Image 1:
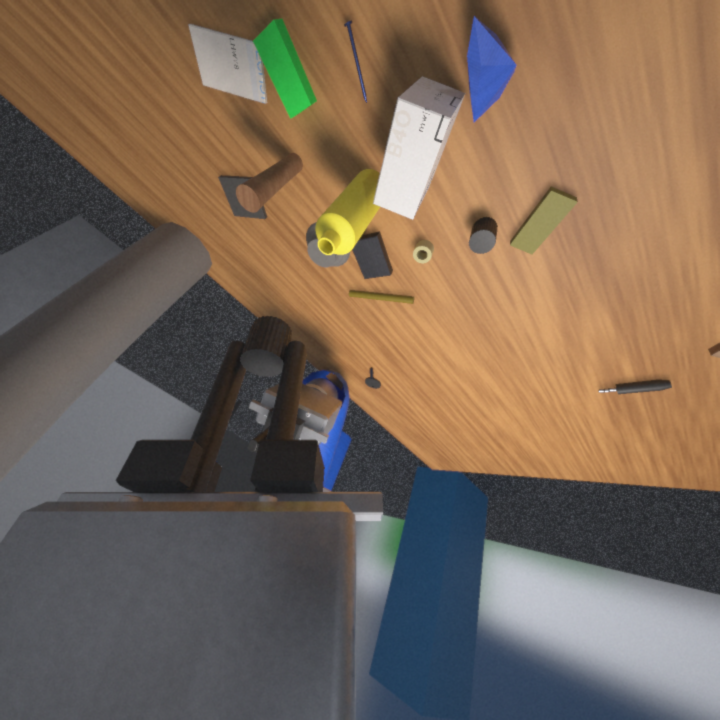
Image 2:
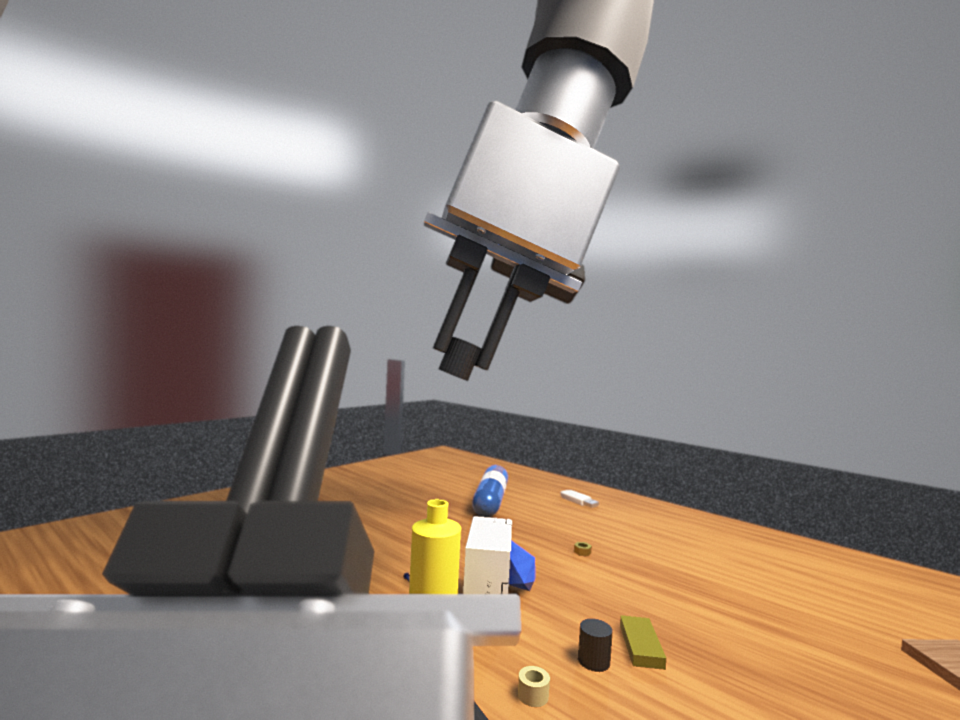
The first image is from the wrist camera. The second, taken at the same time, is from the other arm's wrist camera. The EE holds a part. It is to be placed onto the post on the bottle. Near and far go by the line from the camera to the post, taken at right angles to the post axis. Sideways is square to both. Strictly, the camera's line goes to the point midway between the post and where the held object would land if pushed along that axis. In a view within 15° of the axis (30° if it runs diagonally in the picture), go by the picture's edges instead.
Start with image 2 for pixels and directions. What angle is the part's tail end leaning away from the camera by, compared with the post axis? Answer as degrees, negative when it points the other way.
6
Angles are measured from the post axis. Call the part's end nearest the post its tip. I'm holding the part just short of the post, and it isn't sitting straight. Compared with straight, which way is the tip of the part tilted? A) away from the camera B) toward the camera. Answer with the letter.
B
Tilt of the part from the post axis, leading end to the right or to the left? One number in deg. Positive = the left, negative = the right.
20
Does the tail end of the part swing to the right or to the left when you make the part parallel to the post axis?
Left
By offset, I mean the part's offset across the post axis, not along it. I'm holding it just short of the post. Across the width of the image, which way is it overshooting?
To the right.
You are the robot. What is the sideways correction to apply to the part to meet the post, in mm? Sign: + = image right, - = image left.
-5.0 mm
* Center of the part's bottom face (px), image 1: (272, 330)
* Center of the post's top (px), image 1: (326, 246)
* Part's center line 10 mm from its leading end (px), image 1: (267, 346)
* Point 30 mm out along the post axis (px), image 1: (303, 275)
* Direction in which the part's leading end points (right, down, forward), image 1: [0.00, -0.76, 0.65]
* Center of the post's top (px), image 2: (437, 502)
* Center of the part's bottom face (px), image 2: (452, 375)
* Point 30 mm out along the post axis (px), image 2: (440, 449)
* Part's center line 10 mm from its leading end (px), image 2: (459, 358)
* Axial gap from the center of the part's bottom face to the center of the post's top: 71.2 mm
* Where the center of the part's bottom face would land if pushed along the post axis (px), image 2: (446, 502)
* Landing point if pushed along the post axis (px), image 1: (333, 247)
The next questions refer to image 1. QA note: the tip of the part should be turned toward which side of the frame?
Right
